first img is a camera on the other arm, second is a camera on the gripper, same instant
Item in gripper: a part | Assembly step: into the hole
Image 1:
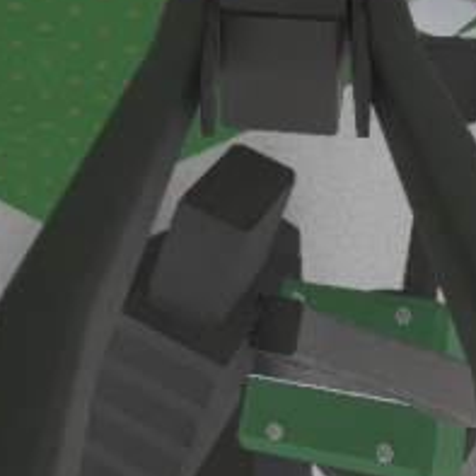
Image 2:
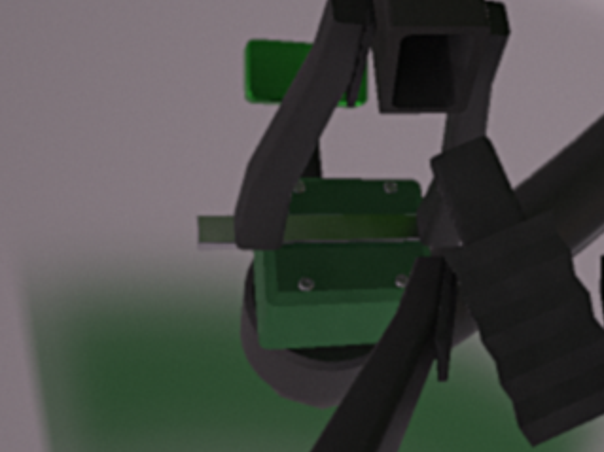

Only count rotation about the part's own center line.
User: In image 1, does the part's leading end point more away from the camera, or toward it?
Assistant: Toward

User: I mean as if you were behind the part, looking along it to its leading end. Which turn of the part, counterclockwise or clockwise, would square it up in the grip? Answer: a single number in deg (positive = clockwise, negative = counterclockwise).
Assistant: -2
